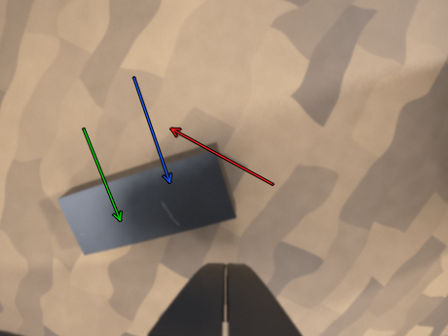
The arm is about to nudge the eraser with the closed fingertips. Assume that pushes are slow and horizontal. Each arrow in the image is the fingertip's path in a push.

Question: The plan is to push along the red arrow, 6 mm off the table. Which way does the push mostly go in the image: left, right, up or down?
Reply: left

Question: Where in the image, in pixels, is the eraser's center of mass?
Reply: (145, 201)

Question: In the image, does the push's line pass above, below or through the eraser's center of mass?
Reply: Above it

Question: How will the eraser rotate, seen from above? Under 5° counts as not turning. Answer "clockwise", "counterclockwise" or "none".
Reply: counterclockwise
